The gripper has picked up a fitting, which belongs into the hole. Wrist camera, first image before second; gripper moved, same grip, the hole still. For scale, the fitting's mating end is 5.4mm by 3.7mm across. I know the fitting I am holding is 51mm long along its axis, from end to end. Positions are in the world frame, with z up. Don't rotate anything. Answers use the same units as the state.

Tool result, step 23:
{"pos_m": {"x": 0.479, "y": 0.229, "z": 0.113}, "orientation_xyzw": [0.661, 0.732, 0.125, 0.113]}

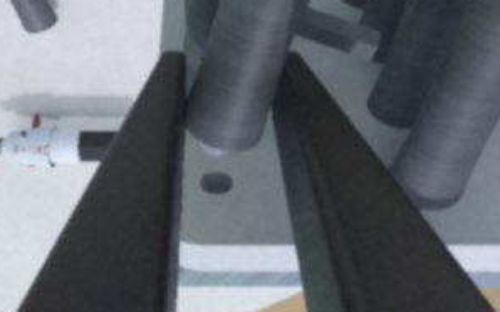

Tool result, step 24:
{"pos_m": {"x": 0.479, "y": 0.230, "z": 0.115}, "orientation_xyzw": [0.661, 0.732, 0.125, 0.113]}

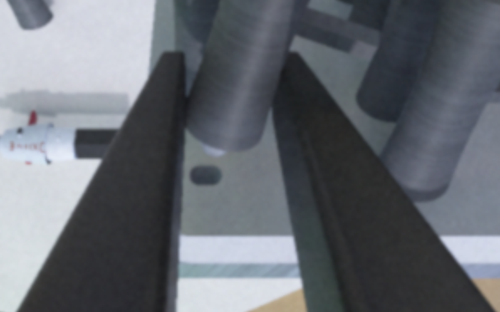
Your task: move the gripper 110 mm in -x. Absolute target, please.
{"x": 0.369, "y": 0.230, "z": 0.115}
